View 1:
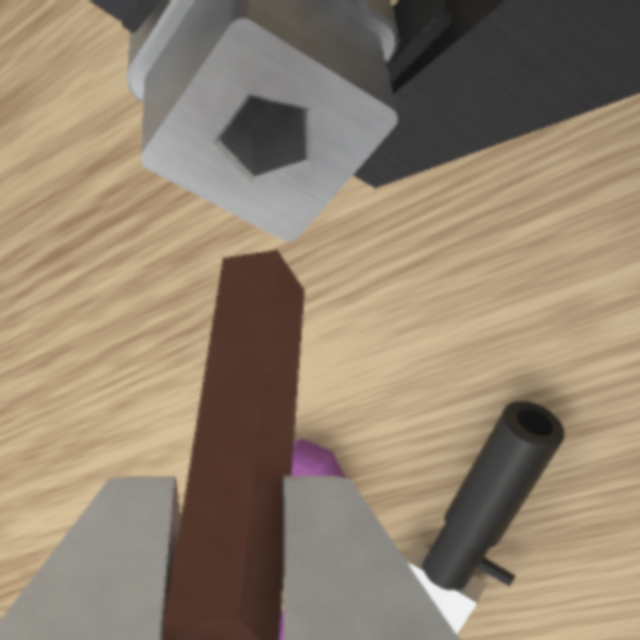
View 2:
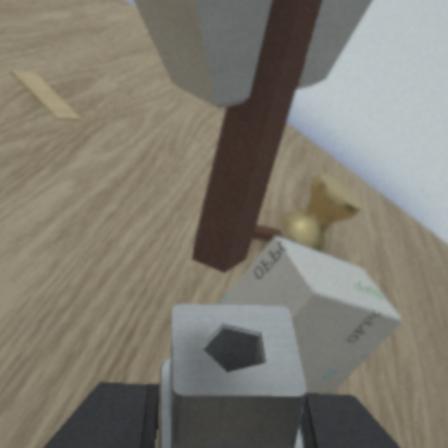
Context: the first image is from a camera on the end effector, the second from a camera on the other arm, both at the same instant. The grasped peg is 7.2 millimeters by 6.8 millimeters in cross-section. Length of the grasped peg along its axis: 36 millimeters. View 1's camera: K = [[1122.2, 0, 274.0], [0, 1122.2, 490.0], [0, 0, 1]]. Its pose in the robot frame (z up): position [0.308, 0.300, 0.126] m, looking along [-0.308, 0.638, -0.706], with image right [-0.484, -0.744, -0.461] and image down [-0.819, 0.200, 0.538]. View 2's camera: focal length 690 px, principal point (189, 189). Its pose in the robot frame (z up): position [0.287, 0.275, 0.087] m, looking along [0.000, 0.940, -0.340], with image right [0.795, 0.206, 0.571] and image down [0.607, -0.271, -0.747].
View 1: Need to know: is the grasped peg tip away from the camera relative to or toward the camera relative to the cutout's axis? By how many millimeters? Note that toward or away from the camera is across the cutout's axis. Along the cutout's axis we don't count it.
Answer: 6 mm away

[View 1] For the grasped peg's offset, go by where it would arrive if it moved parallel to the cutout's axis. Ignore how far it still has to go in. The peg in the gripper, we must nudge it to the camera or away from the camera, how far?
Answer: To the camera, 6 mm.

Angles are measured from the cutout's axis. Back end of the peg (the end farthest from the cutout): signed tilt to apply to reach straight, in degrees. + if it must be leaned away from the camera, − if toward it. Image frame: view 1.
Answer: 5.1°

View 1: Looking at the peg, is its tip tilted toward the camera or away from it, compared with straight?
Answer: away

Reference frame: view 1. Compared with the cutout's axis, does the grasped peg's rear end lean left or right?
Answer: left

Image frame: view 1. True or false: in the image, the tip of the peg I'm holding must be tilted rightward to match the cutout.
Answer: False
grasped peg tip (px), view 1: (258, 284)
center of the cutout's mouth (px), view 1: (267, 139)
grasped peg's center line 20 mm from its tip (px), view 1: (237, 461)
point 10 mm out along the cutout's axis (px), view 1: (273, 217)
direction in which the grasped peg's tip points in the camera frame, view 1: [0.06, -0.73, 0.68]
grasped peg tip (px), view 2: (216, 253)
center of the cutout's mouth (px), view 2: (235, 346)
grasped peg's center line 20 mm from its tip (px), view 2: (253, 112)
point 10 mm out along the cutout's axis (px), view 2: (242, 286)
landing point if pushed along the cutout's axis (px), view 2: (211, 313)
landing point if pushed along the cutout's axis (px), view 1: (253, 205)

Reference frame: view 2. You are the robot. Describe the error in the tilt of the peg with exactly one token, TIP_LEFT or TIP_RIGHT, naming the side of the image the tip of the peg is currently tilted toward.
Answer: TIP_LEFT

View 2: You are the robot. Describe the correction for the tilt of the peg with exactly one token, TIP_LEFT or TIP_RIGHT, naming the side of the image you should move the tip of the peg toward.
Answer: TIP_RIGHT
